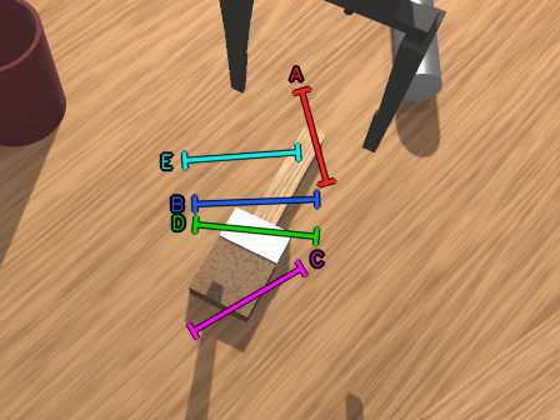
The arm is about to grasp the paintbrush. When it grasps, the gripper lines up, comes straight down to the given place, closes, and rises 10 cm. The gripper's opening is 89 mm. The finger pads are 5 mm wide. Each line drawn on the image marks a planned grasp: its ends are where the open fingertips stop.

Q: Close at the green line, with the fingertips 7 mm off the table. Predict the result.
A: It's held firmly, and lifts cleanly.
